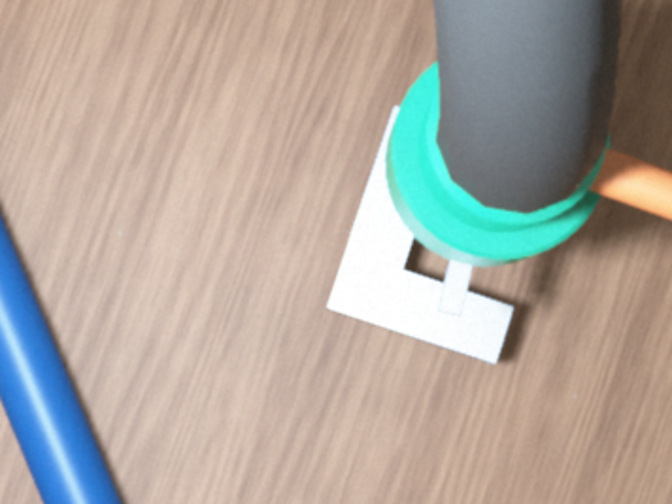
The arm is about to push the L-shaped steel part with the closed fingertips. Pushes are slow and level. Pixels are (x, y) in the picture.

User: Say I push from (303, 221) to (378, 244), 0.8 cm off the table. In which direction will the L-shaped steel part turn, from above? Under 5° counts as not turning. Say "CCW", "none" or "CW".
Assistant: none
